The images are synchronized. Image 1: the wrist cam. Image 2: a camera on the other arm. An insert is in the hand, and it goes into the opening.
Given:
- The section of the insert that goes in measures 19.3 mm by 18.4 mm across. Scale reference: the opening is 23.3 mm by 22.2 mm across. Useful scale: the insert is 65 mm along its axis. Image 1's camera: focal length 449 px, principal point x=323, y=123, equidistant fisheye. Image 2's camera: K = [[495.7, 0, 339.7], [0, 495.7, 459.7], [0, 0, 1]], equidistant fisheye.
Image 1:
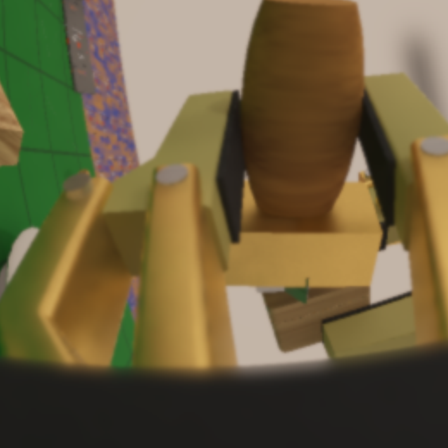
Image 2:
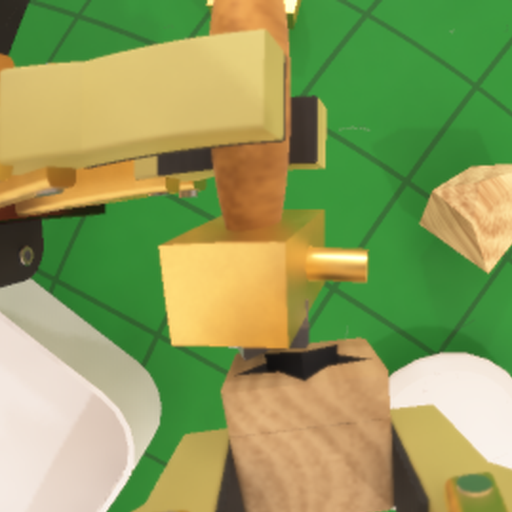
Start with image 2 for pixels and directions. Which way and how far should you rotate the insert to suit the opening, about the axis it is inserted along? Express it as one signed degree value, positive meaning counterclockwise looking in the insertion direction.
+13.2°

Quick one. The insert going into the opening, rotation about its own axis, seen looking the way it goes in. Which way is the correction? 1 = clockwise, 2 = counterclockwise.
2

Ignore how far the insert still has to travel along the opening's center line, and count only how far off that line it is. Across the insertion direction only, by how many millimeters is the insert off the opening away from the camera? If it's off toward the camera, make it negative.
+6 mm

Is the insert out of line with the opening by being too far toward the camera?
No

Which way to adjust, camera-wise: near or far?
Near.

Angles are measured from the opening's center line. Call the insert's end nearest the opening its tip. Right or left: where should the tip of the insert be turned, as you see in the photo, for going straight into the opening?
right

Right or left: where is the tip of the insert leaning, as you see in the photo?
left

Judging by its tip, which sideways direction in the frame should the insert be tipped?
Right

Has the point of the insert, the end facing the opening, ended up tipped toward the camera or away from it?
Away from it

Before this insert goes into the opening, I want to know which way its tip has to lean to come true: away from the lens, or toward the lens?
Toward the lens

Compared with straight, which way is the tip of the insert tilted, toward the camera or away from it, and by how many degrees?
Away from the camera, 10.7°

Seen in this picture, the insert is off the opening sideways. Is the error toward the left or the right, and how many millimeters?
Toward the left, 7 mm
